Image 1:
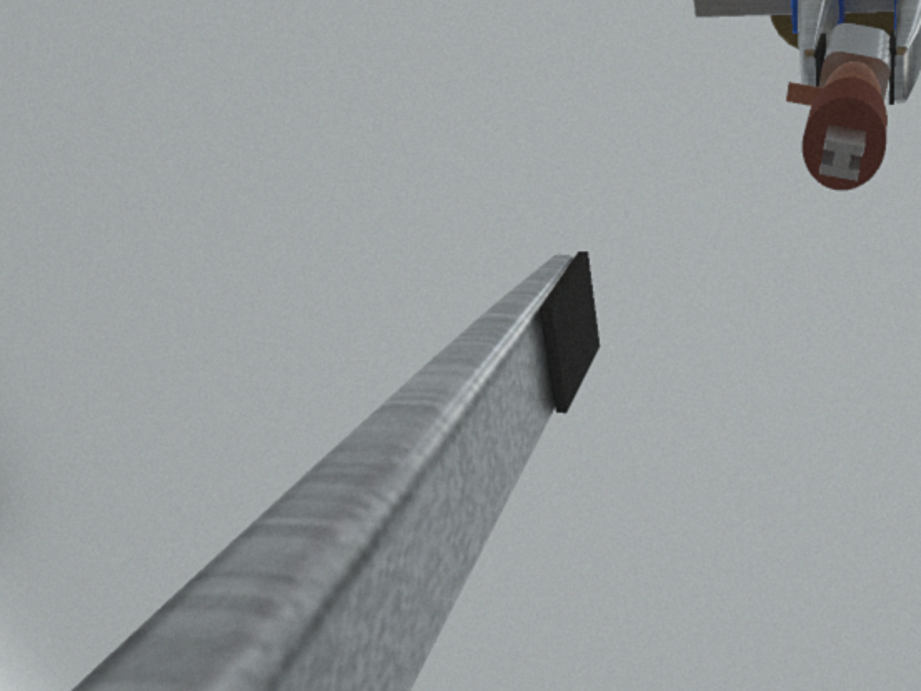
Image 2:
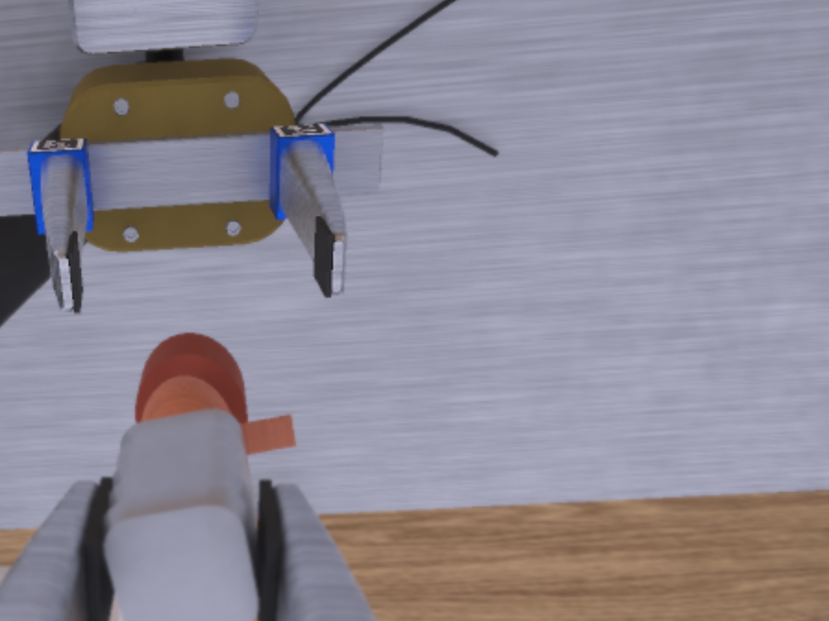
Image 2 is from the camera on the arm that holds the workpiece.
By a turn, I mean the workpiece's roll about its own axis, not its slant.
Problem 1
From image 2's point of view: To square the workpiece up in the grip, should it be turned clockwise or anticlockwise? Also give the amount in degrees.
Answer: 12 degrees clockwise
